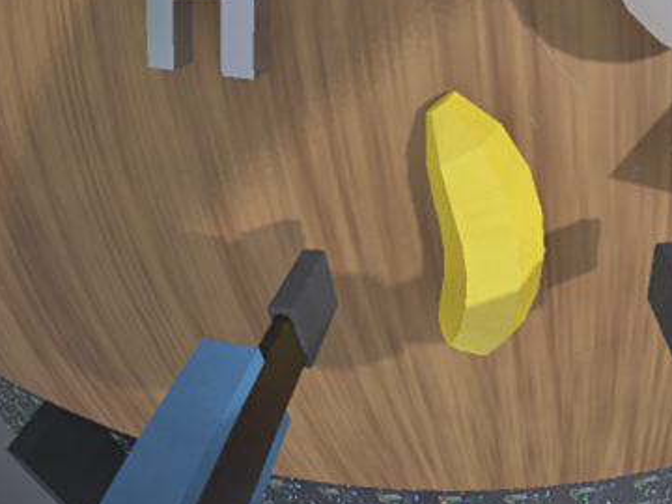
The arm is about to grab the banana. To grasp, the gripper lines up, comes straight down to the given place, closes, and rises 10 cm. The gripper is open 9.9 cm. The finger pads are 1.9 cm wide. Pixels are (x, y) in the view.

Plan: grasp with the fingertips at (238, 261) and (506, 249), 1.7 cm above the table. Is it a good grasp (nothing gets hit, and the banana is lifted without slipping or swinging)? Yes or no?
No
